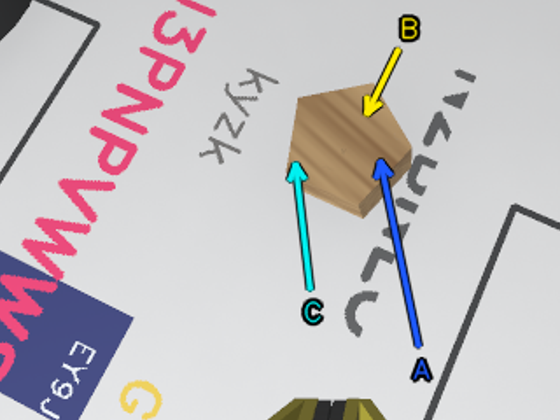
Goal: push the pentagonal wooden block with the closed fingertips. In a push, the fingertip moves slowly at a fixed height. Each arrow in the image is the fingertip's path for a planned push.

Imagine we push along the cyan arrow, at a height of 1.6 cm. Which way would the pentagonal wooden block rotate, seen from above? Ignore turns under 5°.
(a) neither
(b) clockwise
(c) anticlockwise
b
